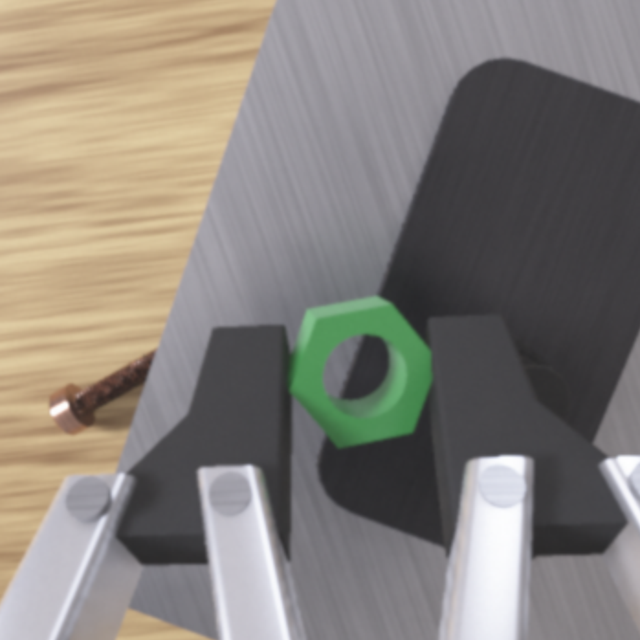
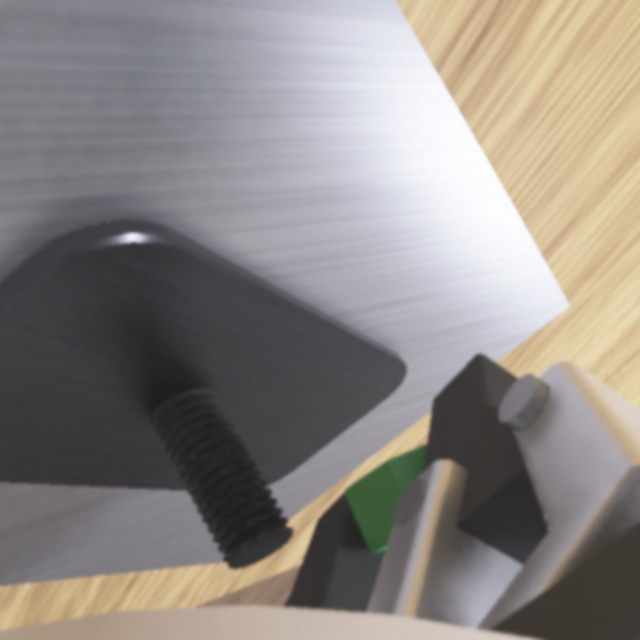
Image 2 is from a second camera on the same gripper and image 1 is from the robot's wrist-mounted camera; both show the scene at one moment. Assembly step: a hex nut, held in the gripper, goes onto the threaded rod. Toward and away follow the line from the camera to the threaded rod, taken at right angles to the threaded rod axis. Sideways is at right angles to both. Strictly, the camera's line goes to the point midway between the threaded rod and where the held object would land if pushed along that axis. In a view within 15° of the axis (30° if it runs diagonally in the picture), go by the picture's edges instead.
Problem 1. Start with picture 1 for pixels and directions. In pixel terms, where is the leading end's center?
(351, 361)
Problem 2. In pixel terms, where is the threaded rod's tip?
(535, 400)
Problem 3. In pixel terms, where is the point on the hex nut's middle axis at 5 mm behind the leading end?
(359, 370)
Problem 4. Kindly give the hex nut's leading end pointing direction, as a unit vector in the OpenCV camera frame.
[-0.13, -0.07, 0.99]
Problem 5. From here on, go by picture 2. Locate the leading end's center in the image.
(412, 459)
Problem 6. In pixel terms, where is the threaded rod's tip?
(262, 550)
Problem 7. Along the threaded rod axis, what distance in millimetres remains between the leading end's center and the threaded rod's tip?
3.3 mm
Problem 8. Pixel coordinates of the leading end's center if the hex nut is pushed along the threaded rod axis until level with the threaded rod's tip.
(398, 438)
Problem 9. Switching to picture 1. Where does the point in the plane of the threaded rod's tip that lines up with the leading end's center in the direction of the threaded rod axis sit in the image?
(351, 356)
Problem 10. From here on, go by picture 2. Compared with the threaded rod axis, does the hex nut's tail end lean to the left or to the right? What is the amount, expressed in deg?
7° left
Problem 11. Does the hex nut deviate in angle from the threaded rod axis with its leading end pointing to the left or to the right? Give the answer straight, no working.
Right
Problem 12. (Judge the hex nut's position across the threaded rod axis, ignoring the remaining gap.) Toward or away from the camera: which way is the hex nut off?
Toward the camera
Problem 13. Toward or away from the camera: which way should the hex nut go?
Away from the camera
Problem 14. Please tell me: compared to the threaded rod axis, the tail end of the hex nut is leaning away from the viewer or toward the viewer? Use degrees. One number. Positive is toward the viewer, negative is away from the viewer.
-8
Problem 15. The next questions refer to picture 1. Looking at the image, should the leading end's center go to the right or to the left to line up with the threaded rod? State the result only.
Right
